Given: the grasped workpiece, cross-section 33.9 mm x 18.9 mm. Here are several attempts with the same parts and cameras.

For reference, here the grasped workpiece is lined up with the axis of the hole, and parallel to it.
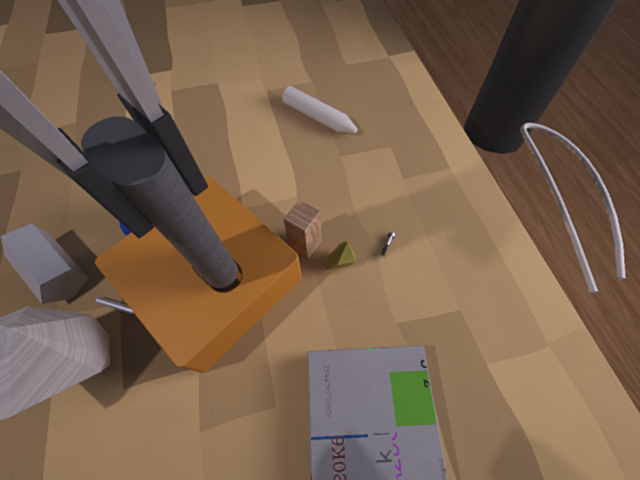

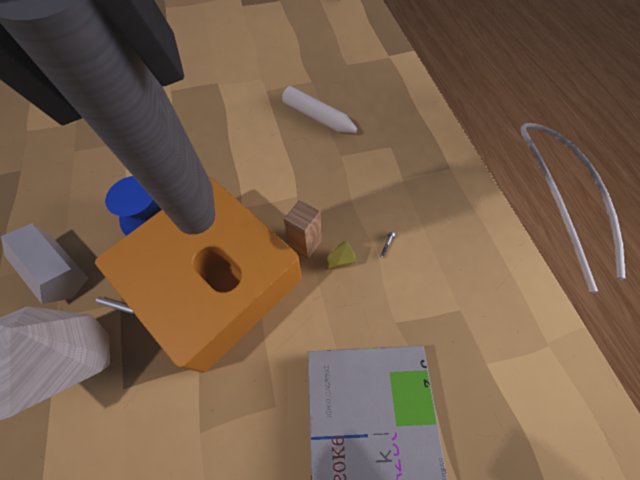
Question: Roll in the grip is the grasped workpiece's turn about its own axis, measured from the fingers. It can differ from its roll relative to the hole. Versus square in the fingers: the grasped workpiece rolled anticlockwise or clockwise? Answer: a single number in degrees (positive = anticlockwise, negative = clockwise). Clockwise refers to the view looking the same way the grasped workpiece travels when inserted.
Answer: -6.6
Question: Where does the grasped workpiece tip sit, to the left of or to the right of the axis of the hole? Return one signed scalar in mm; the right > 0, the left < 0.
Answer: 2.2
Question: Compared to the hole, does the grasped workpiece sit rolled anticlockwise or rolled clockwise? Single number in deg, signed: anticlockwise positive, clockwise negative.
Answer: -34.2
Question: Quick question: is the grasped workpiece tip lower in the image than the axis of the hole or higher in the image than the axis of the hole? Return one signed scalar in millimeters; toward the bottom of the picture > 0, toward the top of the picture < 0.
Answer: -13.5
